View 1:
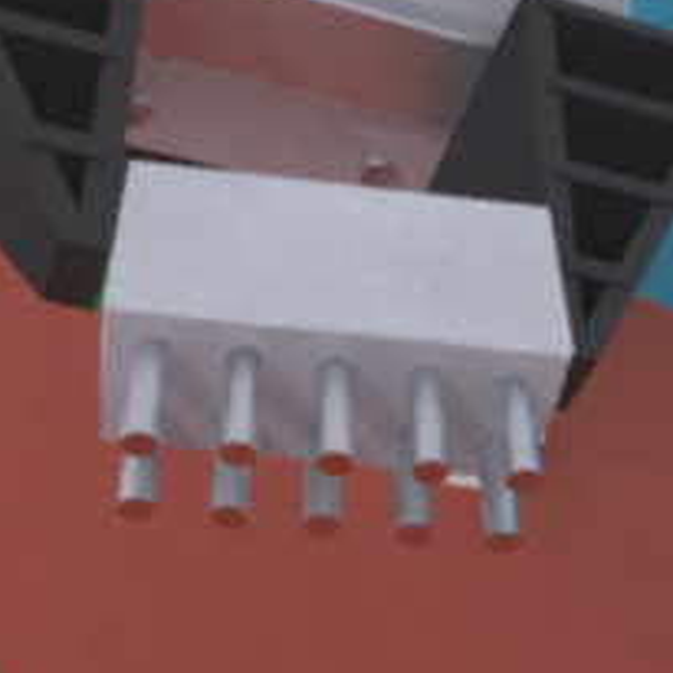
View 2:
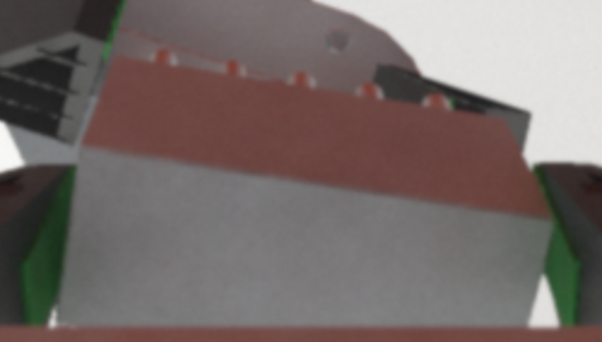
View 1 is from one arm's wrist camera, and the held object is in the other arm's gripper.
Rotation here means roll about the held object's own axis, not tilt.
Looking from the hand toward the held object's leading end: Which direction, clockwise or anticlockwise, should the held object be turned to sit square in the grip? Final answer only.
Anticlockwise
